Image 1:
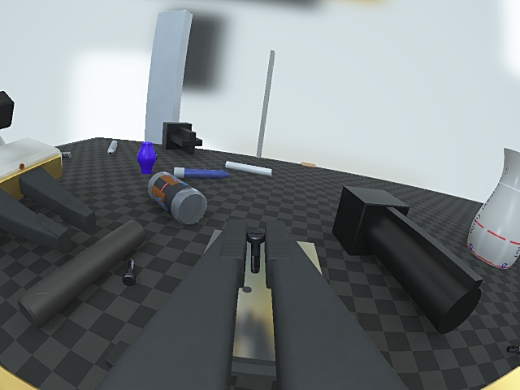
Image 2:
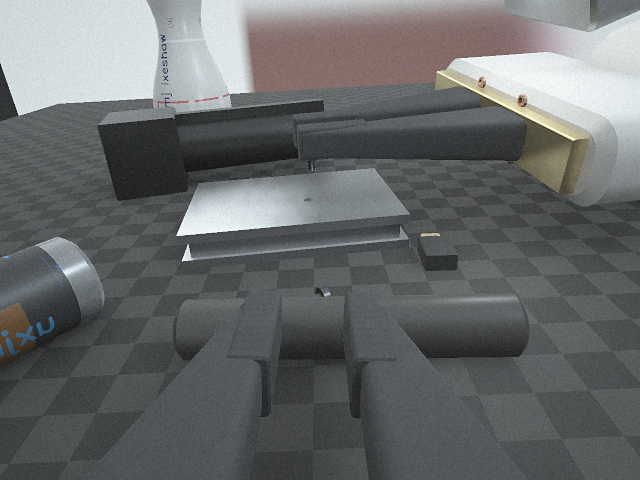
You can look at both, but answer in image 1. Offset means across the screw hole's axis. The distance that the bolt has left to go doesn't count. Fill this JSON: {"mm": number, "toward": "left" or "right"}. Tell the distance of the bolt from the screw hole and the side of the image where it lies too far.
{"mm": 2.5, "toward": "right"}
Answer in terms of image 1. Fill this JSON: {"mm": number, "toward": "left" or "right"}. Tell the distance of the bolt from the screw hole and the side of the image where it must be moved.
{"mm": 2.5, "toward": "left"}
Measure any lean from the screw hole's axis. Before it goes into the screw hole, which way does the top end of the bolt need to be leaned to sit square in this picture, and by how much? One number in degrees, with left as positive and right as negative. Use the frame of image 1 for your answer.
-6°
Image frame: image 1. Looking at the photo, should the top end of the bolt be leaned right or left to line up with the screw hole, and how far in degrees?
Right, 6°
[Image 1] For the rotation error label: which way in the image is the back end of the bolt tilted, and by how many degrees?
Left, 6°
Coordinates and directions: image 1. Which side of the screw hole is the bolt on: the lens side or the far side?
the lens side
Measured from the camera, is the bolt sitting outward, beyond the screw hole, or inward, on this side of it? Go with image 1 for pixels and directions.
Inward
